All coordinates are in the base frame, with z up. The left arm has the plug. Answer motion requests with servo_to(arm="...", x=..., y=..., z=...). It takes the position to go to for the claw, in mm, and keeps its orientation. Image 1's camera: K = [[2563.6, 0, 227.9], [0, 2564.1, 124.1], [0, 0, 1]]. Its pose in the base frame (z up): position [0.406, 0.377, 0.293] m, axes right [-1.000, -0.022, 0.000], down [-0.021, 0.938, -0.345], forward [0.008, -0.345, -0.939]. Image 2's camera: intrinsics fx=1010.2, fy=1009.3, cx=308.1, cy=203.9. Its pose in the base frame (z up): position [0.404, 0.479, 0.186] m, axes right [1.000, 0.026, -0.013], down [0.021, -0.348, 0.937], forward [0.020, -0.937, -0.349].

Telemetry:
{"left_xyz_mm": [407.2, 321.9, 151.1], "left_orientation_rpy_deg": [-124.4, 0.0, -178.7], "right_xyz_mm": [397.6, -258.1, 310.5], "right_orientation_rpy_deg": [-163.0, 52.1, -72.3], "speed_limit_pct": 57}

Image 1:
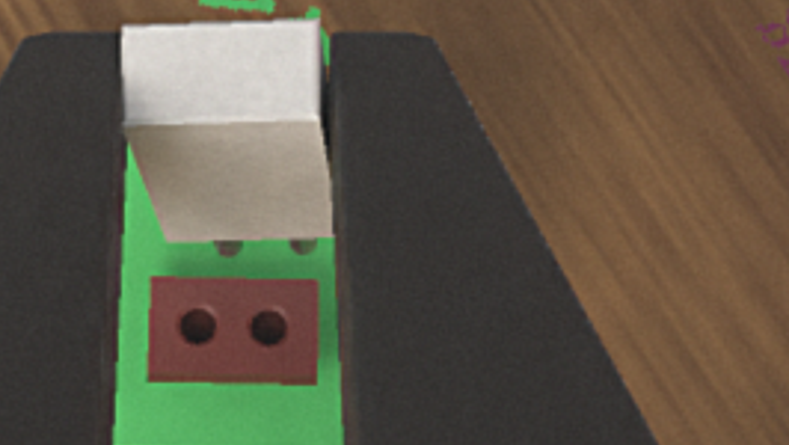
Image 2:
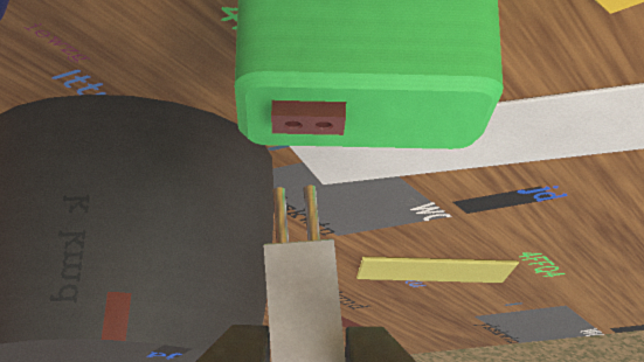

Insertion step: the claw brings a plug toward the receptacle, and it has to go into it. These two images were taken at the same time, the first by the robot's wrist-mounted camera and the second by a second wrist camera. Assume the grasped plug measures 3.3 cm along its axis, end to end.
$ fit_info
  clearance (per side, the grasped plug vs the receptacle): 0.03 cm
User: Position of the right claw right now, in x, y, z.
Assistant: [397.6, -258.1, 310.5]

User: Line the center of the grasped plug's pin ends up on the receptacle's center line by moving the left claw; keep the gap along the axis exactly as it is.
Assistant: servo_to(arm="left", x=409.3, y=325.0, z=151.1)
